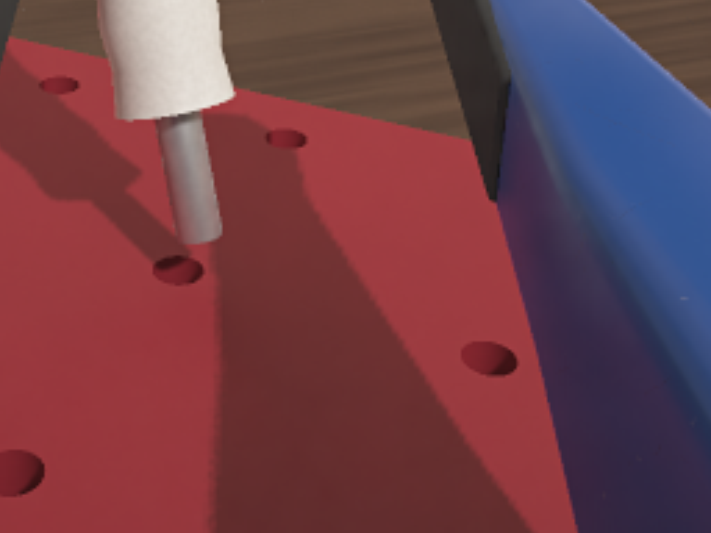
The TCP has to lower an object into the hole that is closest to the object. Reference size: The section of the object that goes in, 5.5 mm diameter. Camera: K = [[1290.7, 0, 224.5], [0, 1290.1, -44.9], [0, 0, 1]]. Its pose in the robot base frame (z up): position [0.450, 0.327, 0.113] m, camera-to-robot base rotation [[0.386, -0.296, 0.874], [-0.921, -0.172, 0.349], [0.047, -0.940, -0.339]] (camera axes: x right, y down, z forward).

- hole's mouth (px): [178, 270]
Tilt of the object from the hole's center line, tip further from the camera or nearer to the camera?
nearer
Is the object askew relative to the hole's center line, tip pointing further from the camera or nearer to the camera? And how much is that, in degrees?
17° nearer
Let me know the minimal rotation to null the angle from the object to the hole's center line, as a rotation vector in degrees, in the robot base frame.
[19, -11, 0]
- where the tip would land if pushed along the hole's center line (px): [198, 283]
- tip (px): [200, 237]
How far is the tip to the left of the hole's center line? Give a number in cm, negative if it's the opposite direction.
-0.25
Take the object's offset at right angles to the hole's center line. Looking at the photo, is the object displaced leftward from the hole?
No
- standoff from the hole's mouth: 0.64 cm
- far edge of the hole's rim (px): [179, 255]
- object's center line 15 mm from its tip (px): [176, 113]
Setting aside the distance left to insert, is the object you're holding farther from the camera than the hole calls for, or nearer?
Nearer
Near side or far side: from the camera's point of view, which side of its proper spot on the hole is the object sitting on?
Near side
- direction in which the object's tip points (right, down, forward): [0.18, 0.98, 0.05]
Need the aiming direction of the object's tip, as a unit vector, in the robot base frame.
[-0.18, -0.32, -0.93]
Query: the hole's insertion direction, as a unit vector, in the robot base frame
[0.00, 0.00, -1.00]
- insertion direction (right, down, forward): [-0.05, 0.94, 0.34]
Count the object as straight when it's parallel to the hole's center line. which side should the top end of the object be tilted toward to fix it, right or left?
right
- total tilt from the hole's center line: 22°
